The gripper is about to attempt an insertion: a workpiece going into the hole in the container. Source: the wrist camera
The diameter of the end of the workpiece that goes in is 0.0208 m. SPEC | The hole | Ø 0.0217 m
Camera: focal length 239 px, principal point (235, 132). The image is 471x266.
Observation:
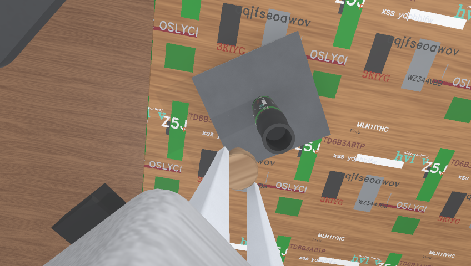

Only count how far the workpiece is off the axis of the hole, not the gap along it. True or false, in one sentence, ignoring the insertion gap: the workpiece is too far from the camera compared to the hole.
True, it is too far from the camera.

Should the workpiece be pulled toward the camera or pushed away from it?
pulled

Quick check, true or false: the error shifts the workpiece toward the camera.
False

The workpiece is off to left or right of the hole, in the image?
Left
